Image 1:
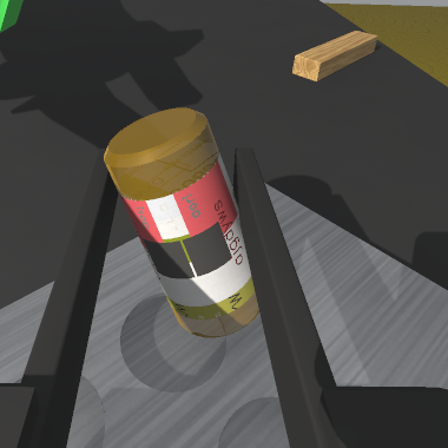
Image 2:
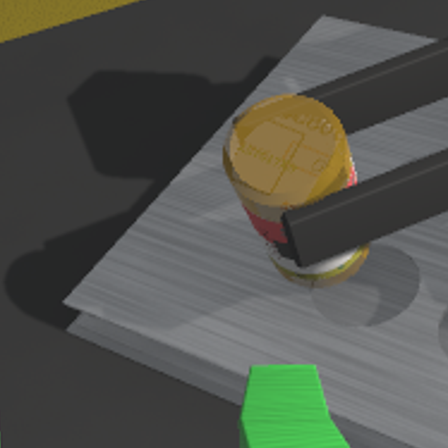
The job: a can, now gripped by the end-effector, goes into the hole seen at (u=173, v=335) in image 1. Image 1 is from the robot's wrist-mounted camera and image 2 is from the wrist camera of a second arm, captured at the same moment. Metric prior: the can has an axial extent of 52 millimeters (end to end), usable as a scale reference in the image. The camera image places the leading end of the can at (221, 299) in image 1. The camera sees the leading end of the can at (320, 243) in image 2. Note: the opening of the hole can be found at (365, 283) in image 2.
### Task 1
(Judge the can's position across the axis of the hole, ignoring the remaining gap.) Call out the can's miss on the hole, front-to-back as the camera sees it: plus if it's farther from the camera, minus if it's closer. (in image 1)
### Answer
+7 mm
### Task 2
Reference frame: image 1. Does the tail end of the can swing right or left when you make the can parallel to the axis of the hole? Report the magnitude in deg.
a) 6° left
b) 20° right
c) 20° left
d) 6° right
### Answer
b
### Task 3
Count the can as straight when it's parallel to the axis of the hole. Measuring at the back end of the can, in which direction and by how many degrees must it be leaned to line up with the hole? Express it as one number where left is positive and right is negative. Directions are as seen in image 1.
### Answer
-20°
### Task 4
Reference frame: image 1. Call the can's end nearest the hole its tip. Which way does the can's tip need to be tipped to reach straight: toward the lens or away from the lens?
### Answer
Away from the lens, by 4°.
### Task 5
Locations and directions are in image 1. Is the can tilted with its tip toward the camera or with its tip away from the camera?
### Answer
It's tilted 4° with its tip toward the camera.
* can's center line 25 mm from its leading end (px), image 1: (190, 223)
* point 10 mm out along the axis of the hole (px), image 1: (172, 308)
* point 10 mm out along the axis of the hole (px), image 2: (358, 256)
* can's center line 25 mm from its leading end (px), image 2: (304, 200)
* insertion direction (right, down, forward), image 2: [0.16, 0.63, 0.76]
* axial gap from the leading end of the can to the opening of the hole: 6 mm
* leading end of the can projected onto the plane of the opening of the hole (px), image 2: (324, 258)
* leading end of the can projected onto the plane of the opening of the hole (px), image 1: (221, 315)
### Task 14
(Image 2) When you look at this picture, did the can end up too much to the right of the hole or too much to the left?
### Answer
left
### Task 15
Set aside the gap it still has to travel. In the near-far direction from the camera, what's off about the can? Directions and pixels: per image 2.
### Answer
It's too far from the camera.
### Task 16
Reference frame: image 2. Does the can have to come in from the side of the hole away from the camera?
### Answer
Yes
